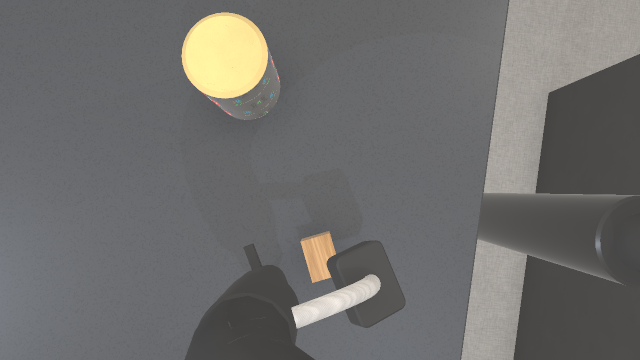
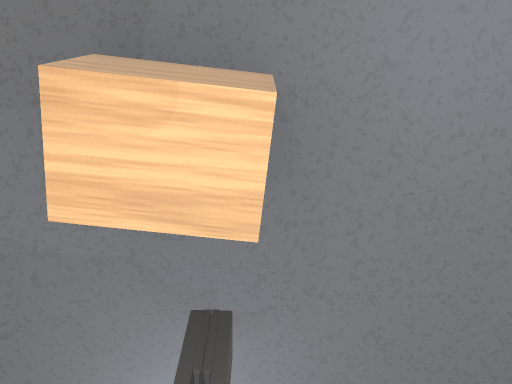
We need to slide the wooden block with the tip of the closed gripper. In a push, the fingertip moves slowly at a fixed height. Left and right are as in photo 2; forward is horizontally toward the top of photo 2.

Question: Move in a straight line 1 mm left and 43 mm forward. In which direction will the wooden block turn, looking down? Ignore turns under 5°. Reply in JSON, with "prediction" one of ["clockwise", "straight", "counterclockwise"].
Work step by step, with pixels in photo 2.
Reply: The push goes from (212, 332) to (201, 174).
In photo 2, it goes mostly up.
The center of mass is at (169, 141). Projected to the push's height, it's at (173, 137).
The push's line passes right of the center of mass.
Pushing up, right of the center of mass, turns it counterclockwise.
Answer: {"prediction": "counterclockwise"}

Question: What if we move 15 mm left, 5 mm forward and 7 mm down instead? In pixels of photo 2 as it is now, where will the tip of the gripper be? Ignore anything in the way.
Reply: (158, 302)
